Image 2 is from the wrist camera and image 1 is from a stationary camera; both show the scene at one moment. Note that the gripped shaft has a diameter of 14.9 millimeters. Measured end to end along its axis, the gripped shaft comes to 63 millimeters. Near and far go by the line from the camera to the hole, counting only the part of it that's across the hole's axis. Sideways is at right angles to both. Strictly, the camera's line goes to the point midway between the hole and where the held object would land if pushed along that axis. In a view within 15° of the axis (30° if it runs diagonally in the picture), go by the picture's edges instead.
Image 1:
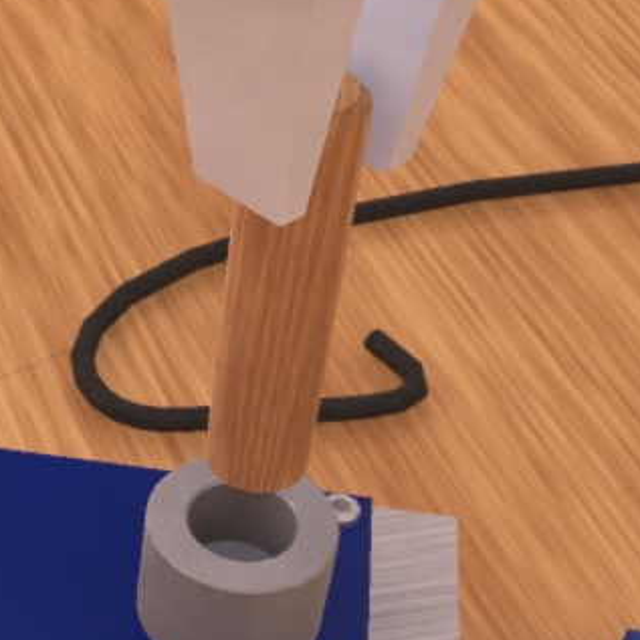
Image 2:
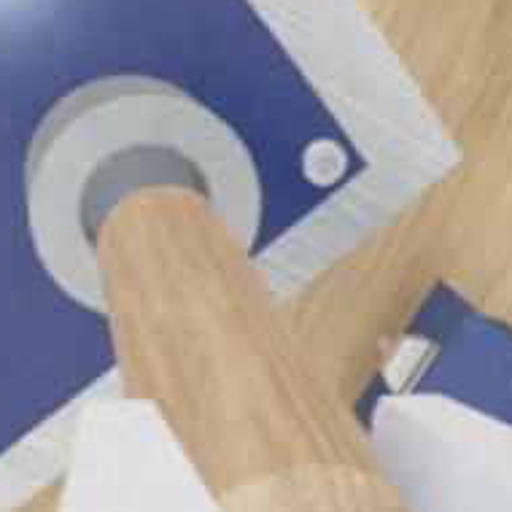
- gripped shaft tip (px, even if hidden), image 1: (255, 463)
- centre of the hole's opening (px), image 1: (243, 519)
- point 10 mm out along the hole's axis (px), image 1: (251, 471)
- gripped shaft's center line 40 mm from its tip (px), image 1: (288, 243)
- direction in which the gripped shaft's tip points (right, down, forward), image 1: [-0.03, 0.69, 0.73]
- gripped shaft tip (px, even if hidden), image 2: (161, 245)
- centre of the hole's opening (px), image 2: (147, 211)
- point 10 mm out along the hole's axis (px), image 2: (160, 233)
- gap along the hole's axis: 12 mm
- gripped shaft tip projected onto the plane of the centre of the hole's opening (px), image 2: (145, 217)
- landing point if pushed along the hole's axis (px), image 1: (245, 522)

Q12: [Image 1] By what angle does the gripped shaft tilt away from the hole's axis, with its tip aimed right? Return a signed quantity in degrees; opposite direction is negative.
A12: 1

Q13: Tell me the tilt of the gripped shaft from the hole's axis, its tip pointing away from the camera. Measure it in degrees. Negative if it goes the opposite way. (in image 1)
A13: 2

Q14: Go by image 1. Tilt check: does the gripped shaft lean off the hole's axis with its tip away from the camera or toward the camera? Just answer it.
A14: away
